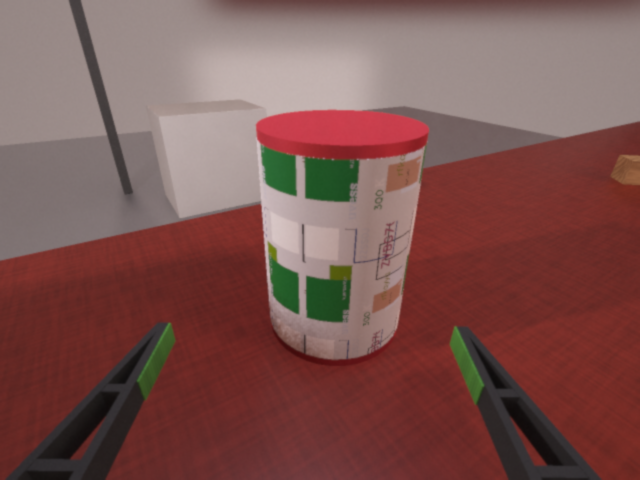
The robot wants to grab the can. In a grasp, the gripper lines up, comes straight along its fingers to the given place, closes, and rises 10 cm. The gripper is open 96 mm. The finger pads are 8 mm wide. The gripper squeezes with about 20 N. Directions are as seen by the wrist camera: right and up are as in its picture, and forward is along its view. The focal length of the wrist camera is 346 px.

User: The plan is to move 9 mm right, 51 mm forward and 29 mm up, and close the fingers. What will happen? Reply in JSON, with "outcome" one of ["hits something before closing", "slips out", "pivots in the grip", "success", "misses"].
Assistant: {"outcome": "success"}
